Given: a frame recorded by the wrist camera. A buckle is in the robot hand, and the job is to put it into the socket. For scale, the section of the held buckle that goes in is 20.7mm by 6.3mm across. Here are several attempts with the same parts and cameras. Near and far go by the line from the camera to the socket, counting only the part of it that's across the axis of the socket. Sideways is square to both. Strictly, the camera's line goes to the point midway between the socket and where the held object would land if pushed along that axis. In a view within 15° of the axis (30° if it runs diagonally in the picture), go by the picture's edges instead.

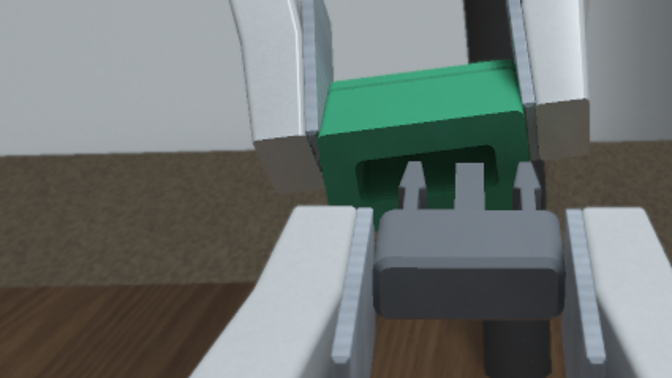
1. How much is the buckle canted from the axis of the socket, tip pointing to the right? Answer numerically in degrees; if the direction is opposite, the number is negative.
2
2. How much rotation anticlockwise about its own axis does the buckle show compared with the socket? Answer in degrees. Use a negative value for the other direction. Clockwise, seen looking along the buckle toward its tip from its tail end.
-8
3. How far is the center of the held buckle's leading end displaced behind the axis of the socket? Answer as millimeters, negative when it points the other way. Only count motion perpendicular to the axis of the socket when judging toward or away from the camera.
-0.8
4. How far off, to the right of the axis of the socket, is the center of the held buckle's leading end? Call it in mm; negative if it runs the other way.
6.5
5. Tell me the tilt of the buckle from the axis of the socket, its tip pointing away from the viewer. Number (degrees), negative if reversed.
-1
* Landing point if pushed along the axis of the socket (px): (469, 168)
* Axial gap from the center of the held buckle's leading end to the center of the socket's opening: 4.3 mm

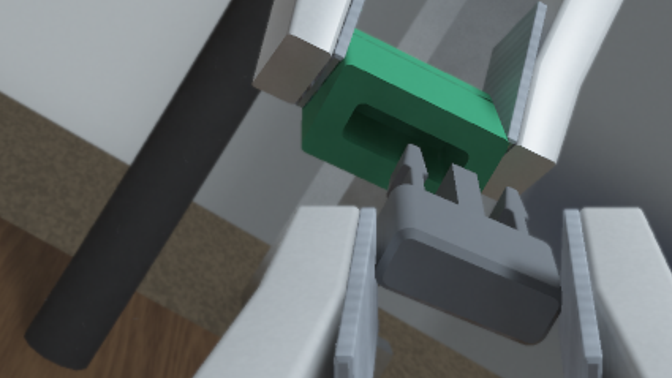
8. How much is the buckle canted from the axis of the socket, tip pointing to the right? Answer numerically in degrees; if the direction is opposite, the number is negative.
2
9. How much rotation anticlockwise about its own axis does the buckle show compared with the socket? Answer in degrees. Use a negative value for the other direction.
2
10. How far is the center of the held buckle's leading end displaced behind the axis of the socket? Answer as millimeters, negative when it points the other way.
-2.3
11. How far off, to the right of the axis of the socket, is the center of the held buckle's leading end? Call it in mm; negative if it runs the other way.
6.2
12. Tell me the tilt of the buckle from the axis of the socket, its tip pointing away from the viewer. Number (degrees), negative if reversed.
-1
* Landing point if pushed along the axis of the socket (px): (439, 125)
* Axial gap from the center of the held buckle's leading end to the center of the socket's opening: 24.5 mm

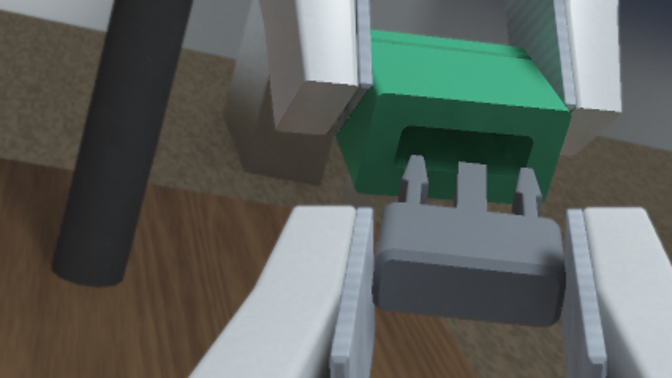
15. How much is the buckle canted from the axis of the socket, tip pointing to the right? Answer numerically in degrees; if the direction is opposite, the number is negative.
12
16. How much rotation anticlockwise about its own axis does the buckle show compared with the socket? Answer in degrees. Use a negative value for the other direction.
7
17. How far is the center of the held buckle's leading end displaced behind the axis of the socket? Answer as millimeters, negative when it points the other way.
1.7
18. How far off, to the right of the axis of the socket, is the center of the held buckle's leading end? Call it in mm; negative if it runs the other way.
-1.4
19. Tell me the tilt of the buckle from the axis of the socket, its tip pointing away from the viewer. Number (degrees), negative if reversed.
12
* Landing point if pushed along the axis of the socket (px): (460, 164)
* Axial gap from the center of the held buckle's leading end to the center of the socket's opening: 4.8 mm

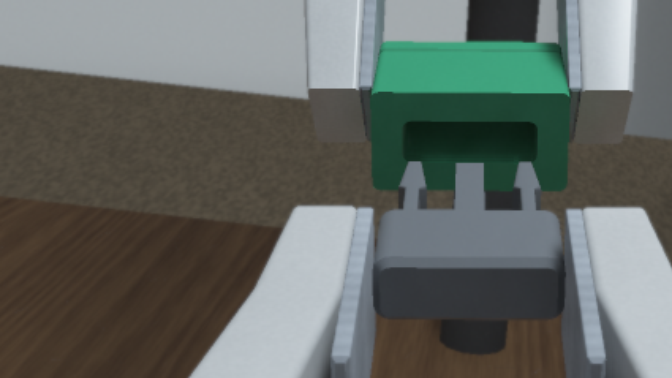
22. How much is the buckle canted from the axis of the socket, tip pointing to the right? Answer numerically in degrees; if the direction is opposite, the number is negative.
0
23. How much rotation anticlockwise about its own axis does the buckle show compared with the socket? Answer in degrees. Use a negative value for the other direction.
0
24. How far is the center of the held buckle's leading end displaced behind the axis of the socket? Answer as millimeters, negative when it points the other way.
0.0
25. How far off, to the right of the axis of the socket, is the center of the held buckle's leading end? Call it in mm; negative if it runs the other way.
0.0
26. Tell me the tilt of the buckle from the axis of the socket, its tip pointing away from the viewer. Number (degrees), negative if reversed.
0
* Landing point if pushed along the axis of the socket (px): (470, 142)
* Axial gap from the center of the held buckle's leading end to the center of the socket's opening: 13.3 mm

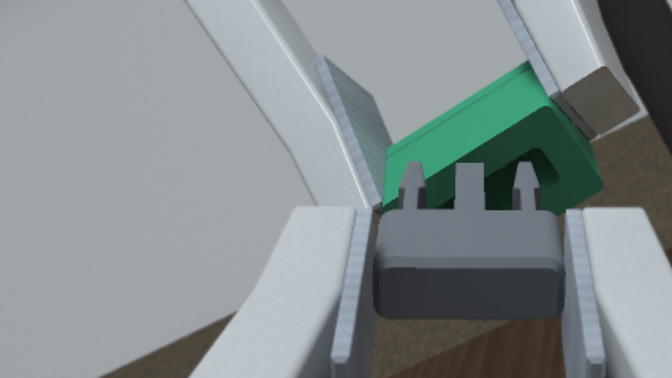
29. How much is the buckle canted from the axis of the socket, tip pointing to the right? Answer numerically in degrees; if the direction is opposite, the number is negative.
2
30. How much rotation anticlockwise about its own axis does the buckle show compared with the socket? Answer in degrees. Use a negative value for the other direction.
-34
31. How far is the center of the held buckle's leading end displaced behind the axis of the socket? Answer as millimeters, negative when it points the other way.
-6.9
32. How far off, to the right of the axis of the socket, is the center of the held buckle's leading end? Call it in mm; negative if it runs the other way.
-3.3
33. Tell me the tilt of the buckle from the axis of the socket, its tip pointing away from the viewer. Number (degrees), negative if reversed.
-2
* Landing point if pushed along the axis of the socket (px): (468, 160)
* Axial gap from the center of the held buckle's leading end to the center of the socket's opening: 7.5 mm

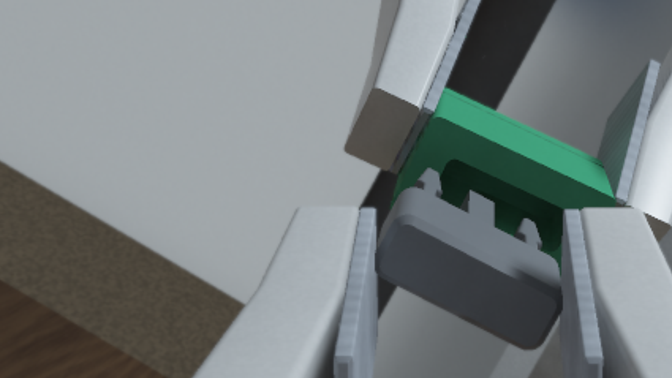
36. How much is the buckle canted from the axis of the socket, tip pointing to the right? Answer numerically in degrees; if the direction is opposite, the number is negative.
0
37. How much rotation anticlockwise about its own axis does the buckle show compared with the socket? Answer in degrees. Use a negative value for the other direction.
-3
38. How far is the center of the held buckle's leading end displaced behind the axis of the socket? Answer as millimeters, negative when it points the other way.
-0.5
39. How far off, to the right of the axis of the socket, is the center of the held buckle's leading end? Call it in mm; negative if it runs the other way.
-4.7
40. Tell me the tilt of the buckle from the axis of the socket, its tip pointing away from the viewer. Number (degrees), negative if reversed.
0
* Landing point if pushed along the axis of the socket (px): (472, 202)
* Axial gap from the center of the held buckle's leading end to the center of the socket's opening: 5.6 mm

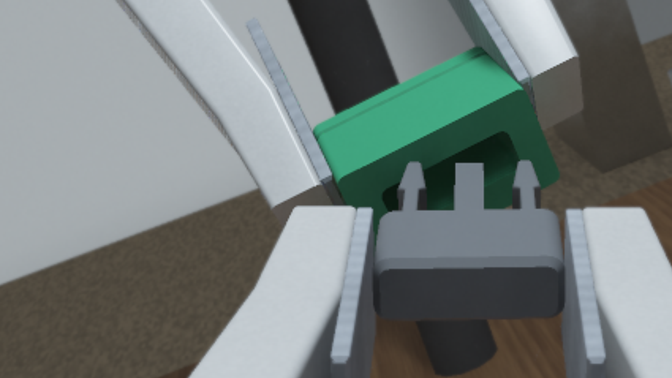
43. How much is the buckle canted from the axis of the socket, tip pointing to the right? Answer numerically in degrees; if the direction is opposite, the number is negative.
16
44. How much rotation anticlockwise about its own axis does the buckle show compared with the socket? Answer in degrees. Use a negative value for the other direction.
-21
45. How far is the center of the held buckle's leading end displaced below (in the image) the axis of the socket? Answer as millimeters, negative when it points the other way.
-1.0
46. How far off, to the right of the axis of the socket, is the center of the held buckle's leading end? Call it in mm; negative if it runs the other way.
1.9
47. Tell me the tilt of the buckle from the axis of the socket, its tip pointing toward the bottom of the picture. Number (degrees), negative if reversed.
-3
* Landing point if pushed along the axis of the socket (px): (464, 172)
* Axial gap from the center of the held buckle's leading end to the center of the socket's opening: 3.2 mm

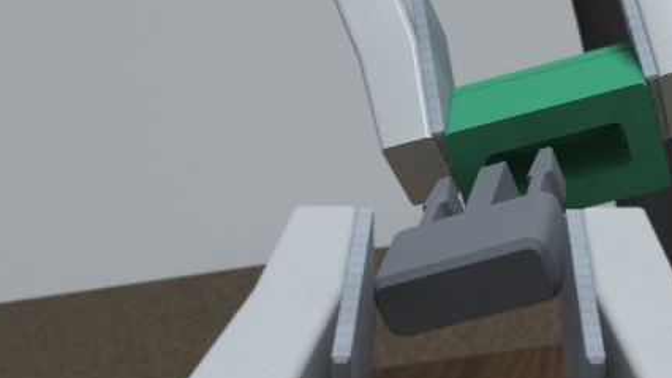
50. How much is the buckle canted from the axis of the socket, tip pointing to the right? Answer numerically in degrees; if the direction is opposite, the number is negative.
9
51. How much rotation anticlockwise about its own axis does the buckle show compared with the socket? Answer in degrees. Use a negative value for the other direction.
6
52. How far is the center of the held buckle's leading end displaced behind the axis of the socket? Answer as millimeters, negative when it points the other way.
1.8
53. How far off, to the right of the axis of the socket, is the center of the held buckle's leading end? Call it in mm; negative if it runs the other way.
-8.8
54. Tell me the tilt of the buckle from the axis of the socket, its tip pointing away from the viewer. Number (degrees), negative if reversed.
-5
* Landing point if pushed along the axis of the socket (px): (501, 174)
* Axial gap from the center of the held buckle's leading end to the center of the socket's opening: 2.9 mm
